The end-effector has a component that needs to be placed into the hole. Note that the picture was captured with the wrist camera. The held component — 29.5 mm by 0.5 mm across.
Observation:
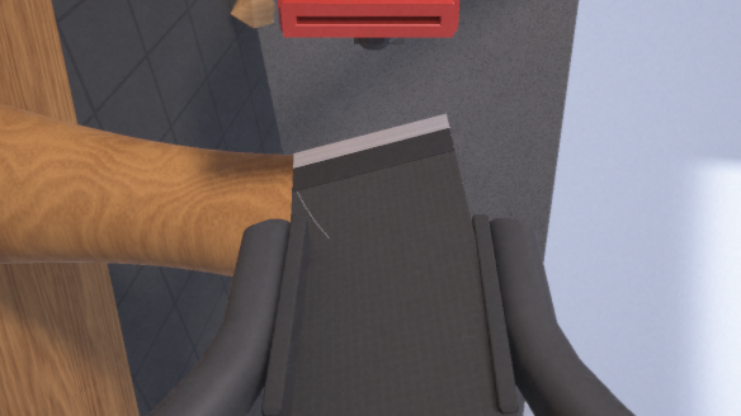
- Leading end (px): x=369, y=134
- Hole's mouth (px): x=368, y=20
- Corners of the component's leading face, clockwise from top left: x=297, y=152, x=442, y=114, x=442, y=116, x=298, y=154
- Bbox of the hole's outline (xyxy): [296, 17, 440, 24]
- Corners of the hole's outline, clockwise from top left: x=296, y=17, x=440, y=17, x=439, y=24, x=296, y=24
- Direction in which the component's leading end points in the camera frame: [-0.09, -0.60, 0.79]
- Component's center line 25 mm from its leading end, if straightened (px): x=365, y=220
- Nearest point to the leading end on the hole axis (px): x=363, y=77
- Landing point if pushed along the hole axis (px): x=372, y=71

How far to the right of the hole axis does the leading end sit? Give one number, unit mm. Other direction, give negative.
2

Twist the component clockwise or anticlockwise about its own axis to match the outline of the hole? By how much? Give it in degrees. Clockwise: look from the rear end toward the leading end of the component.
16° clockwise

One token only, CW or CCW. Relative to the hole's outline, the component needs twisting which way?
CW

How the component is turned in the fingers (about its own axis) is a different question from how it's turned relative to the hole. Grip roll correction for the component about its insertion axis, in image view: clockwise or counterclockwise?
clockwise

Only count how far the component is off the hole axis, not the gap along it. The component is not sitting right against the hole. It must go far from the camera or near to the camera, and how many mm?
Near to the camera, by 12 mm.

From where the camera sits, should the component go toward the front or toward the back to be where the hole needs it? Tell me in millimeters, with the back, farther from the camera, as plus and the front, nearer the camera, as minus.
-12 mm

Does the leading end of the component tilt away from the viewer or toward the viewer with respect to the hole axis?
Toward

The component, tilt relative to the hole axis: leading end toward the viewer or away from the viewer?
Toward

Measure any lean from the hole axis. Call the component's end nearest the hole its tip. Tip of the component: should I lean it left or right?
Right.
